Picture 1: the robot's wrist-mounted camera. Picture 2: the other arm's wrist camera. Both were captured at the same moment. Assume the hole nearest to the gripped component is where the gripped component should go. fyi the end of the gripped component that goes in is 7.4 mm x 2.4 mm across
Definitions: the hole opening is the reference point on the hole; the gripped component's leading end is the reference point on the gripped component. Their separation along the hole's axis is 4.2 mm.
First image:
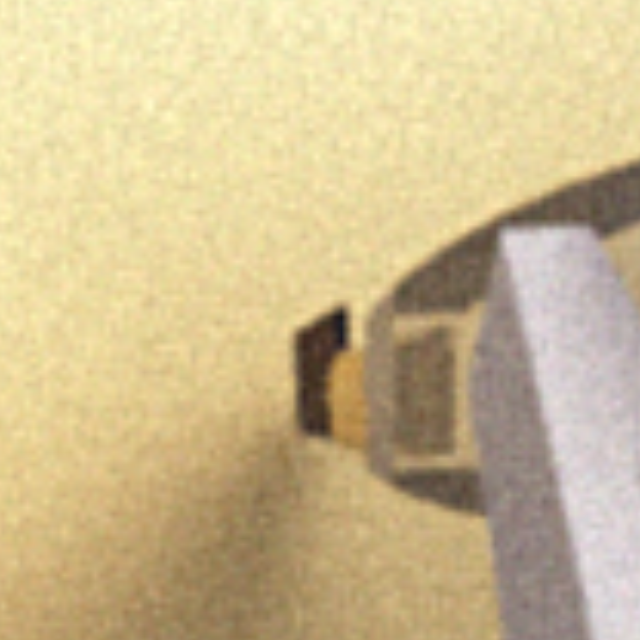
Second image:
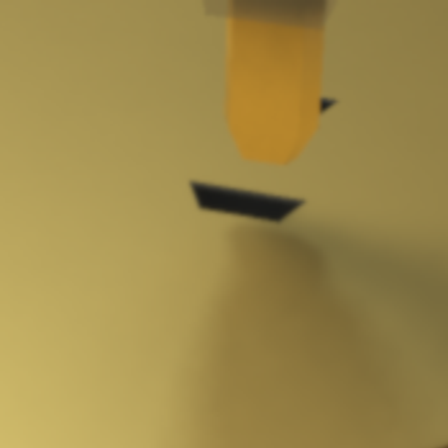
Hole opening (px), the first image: [324, 378]
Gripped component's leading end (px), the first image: [342, 402]
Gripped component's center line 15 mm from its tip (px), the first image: [437, 388]
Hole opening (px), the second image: [243, 202]
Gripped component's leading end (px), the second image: [265, 158]
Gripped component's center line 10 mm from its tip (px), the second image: [271, 29]
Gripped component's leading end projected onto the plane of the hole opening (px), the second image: [260, 207]
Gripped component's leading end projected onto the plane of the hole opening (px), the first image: [323, 401]
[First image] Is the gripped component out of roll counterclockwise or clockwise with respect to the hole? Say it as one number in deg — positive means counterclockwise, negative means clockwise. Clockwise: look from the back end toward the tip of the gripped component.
-4
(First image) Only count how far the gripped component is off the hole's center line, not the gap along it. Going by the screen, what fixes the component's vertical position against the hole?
Bring it higher
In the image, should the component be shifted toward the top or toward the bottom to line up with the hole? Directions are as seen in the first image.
Toward the top
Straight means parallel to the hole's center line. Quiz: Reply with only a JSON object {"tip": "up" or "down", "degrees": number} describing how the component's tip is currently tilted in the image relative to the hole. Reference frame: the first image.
{"tip": "down", "degrees": 4}
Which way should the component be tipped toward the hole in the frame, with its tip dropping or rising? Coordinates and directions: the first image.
rising
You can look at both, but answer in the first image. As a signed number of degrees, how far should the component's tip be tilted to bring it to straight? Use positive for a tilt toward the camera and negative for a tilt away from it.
-3°
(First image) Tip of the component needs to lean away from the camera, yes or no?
Yes
